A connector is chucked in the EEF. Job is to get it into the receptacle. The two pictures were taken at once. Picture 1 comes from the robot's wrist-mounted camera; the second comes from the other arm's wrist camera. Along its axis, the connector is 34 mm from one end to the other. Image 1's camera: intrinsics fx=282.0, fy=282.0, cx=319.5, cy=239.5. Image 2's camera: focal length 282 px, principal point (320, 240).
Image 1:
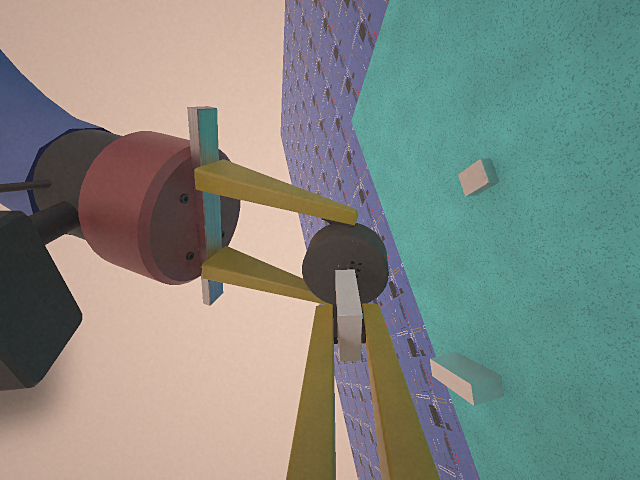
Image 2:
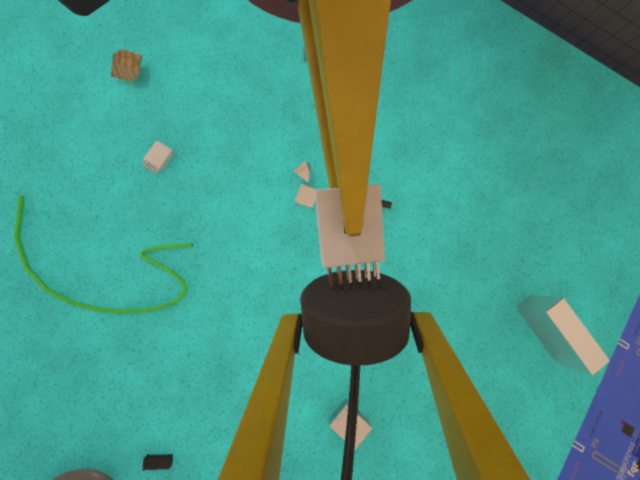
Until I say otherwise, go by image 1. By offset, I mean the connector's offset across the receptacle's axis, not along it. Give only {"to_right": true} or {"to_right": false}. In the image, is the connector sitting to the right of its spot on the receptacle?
{"to_right": false}
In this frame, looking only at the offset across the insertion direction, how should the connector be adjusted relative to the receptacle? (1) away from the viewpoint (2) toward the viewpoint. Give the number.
1
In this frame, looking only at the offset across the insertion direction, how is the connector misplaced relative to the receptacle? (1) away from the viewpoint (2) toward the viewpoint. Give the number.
2
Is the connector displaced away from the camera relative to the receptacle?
No
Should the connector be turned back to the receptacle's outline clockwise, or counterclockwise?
clockwise
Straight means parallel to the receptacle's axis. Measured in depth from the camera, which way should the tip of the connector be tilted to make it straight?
Toward the camera
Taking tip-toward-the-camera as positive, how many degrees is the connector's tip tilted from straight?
-2 degrees
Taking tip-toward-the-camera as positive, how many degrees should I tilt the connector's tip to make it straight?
2 degrees
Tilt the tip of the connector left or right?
Right
